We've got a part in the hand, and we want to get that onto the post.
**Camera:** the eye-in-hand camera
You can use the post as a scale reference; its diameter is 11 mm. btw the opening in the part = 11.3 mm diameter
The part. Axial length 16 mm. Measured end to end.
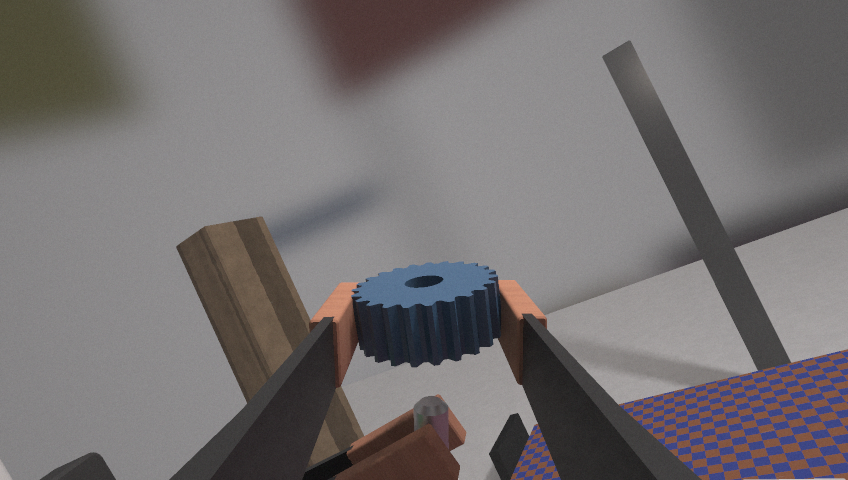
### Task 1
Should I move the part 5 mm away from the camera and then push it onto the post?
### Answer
No. Swing the part's back end 6° right and 3° away from the camera, pivoting on its leading end. Then make that move, and guide it straight on.
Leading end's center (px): (430, 332)
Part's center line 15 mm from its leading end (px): (424, 284)
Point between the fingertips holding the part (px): (427, 307)
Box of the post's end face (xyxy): [419, 396, 441, 406]
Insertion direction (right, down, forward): [0.02, 0.99, 0.15]
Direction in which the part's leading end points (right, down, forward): [0.13, 0.97, 0.20]
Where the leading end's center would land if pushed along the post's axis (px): (431, 409)
